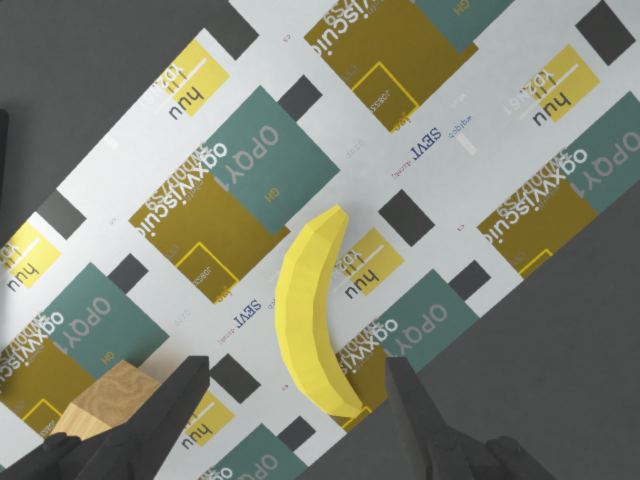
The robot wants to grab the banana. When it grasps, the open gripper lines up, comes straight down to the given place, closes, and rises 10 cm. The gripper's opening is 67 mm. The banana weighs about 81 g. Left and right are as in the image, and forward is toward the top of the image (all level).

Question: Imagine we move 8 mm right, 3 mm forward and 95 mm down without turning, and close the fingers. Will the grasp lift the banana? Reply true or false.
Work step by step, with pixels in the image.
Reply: Open fingertips: [269, 293] and [371, 294]
Their height above the table: 12 mm
Way in: clear.
The fingers overlap it by 17 mm from their tips.
Width at the pads: 35 mm
Once gripped, the pads press on it about 10° from head-on.
Weight: about 81 g
Center of mass: [312, 321], 20 mm horizontally from the middle of where it's gripped
The pads can hold that.
Answer: true
